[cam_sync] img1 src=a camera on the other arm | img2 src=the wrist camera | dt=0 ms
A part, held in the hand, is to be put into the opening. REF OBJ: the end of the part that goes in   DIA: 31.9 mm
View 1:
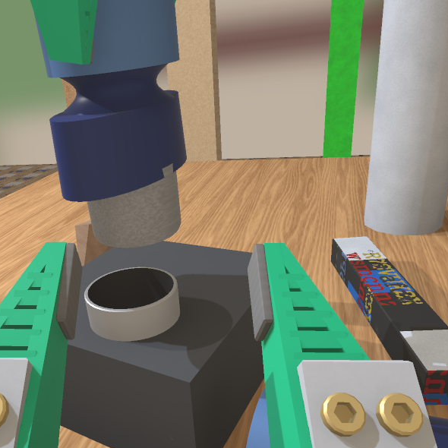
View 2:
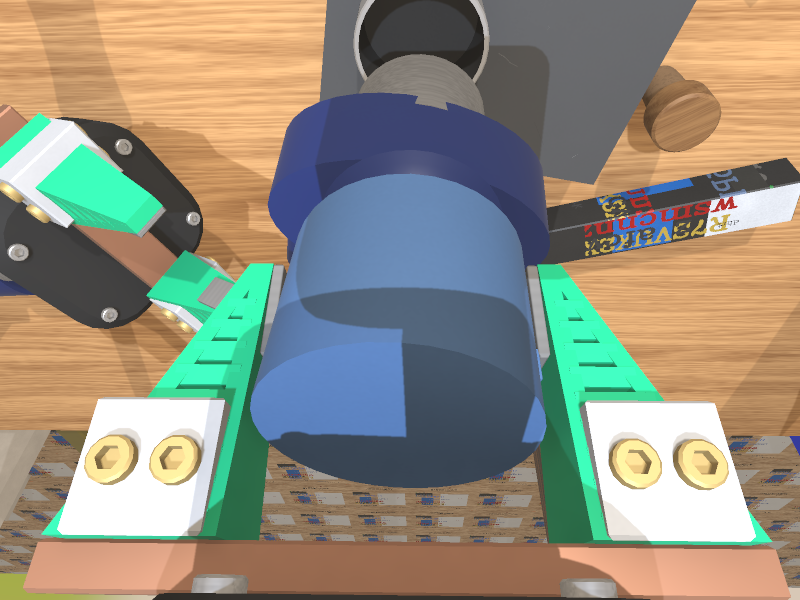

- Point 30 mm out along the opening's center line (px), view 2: [421, 102]
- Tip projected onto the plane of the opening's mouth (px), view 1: [145, 288]
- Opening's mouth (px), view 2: [421, 48]
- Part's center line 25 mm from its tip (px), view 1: [127, 161]
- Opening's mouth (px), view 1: [130, 286]
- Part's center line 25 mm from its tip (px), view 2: [414, 175]
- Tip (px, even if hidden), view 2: [419, 116]
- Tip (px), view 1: [137, 229]
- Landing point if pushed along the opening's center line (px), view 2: [418, 72]

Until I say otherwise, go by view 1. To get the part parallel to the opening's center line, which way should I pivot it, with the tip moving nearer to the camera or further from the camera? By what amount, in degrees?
2° nearer

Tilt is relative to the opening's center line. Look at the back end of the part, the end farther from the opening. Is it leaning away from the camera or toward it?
Toward it
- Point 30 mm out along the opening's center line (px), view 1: [119, 213]

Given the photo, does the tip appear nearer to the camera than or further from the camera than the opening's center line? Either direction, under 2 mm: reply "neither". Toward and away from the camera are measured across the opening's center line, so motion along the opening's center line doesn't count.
Nearer

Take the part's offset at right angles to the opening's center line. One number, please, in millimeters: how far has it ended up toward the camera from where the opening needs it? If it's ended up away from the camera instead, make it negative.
+3.4 mm

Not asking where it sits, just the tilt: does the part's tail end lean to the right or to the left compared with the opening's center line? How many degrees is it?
1° left

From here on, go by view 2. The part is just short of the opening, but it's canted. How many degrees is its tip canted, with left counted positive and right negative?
-2°
